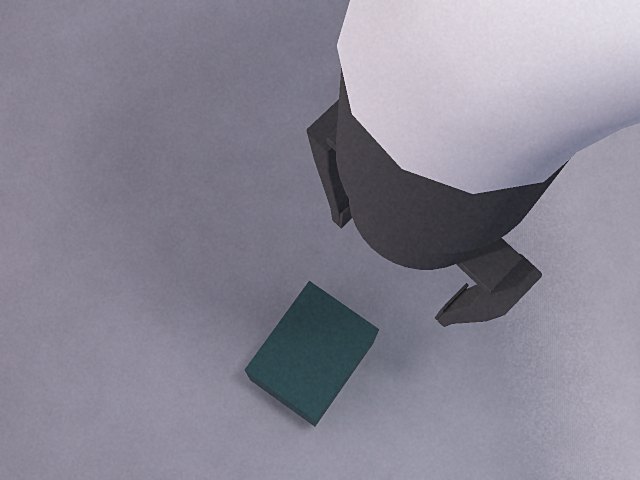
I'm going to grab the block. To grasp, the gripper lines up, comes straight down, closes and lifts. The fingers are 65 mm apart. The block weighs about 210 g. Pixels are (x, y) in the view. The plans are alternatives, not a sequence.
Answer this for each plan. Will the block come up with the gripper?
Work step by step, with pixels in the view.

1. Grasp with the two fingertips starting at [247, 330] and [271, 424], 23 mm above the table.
Way in: clear.
The fingers overlap it by 37 mm from their tips.
They meet a corner or a slope.
That's too steep for friction to hold.
Answer: No.

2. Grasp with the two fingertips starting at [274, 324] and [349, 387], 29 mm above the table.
Way in: clear.
The fingers overlap it by 31 mm from their tips.
Width at the pads: 56 mm
Once gripped, the pads press on it about 5° from head-on.
Weight: about 210 g
Center of mass: [312, 355], 1 mm horizontally from the middle of where it's gripped
The pads can hold that.
Answer: Yes.
